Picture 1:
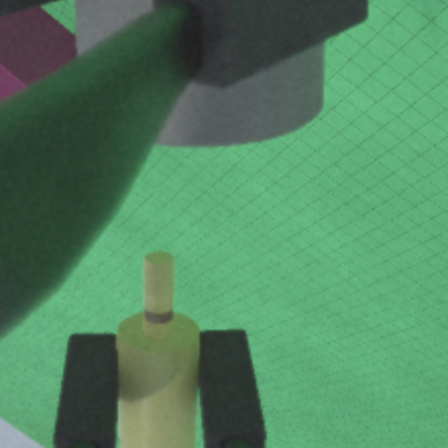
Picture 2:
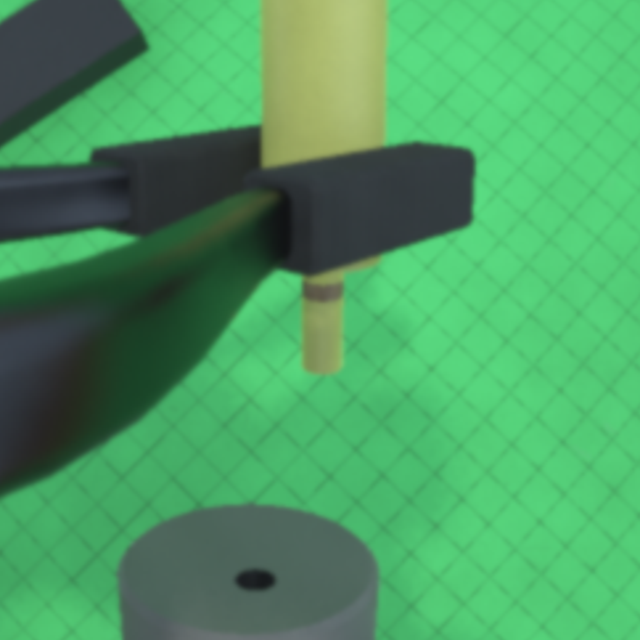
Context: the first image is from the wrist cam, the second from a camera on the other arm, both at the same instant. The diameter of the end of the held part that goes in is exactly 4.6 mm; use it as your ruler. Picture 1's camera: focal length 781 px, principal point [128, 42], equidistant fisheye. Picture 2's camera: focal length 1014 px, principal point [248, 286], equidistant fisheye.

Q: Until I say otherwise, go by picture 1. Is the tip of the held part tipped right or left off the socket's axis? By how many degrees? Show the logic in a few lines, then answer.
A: Tip at [158, 257]
30 mm back along its center line: [158, 414]
If it were straight, that would be at [162, 409]
The difference has a component of 4.0 px left
At about 5.99 px/mm, that's 4.0 / 5.99 = 0.7 mm
Its tail end leans asin(0.7 / 30) = 1° that way, so its tip points right
Answer: Right, 1°
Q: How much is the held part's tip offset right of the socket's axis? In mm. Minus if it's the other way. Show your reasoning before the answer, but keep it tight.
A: Tip at [158, 257], socket at [177, 113]
Gap along the axis ≈ 25.5 mm
Pushed straight in, it lands at [154, 96]
Its miss has a component of 22.4 px left
Scale that way ≈ 7.45 px/mm
Offset = 22.4 / 7.45 = 3.0 mm
Answer: -3.0
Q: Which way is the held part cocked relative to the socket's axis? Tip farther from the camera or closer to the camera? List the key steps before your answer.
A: Tip at [158, 257]
30 mm back along its center line: [158, 414]
If it were straight, that would be at [162, 409]
The difference has a component of 4.6 px closer to the camera
At about 3.73 px/mm, that's 4.6 / 3.73 = 1.2 mm
Its tail end leans asin(1.2 / 30) = 2° that way, so its tip points farther from the camera
Answer: Farther
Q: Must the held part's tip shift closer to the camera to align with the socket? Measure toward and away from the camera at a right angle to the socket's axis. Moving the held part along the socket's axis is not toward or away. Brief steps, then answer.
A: Picture 1: tip at [158, 257], socket at [177, 113]
Picture 2: tip at [321, 366], socket at [255, 579]
Let g be the gap along the axis, d the offset away from picture 1's camera, and s the offset to the right in picture 1
s ≈ -3.0 mm
In picture 1 it looks 21.7 mm out along the axis: 0.95 g - 0.31 d = 21.7
In picture 2 it looks 23.6 mm out along the axis: 0.84 g + 0.41 d + 0.35 s = 23.6
Solving: g = 25.4 mm, d = 8.0 mm
Answer: Yes
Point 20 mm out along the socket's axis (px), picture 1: [179, 249]
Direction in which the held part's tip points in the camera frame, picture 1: [-0.01, -0.98, -0.19]
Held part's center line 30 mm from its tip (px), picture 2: [323, 98]
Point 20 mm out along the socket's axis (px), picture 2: [255, 426]
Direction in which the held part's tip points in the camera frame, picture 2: [0.01, 0.95, 0.32]
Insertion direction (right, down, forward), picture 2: [0.00, 0.96, 0.28]
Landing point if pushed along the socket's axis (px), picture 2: [316, 562]
